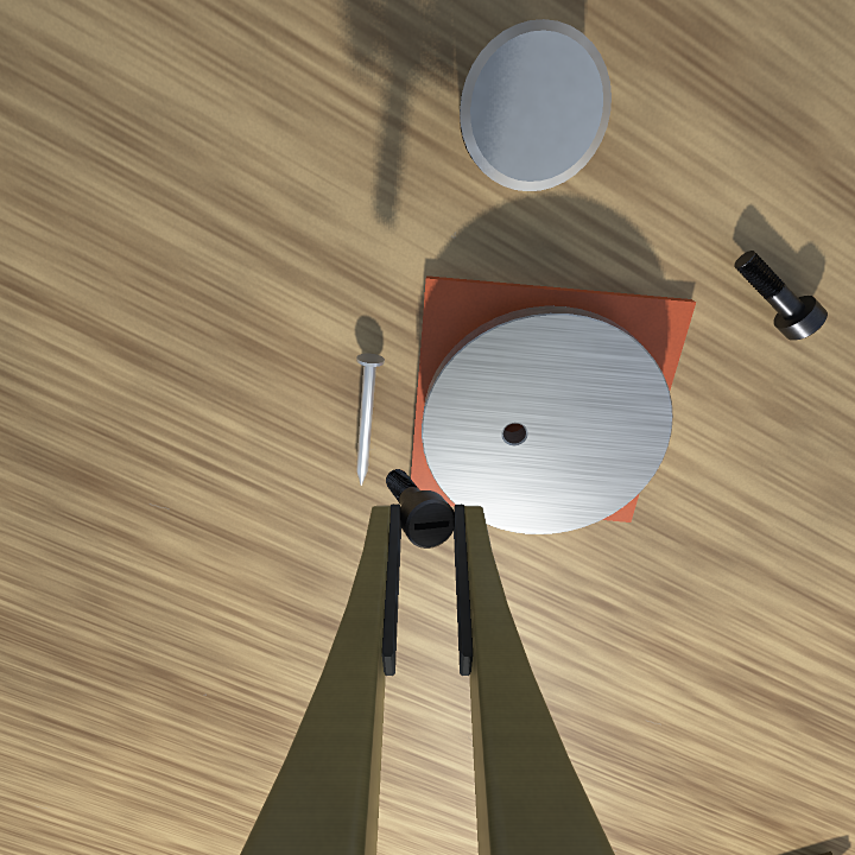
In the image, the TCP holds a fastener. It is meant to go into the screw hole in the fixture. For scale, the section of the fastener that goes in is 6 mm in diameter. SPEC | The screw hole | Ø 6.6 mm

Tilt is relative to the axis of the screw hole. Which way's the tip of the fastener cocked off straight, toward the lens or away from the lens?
Away
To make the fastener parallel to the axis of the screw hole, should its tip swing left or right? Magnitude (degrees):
Right, 21.7°
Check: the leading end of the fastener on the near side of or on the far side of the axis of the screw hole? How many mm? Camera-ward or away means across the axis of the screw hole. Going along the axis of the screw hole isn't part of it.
Far side, 1.8 mm
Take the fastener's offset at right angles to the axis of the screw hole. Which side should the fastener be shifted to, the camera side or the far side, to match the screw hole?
The camera side, 1.8 mm.
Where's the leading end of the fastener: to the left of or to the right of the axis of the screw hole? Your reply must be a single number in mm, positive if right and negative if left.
-32.1
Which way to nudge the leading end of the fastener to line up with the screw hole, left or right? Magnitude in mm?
Right, 32.1 mm
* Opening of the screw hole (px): [514, 434]
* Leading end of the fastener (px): [396, 479]
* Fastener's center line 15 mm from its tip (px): [413, 501]
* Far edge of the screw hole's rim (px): [514, 444]
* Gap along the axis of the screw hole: 21.7 mm
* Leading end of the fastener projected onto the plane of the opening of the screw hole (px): [403, 439]
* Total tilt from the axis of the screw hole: 23.9°
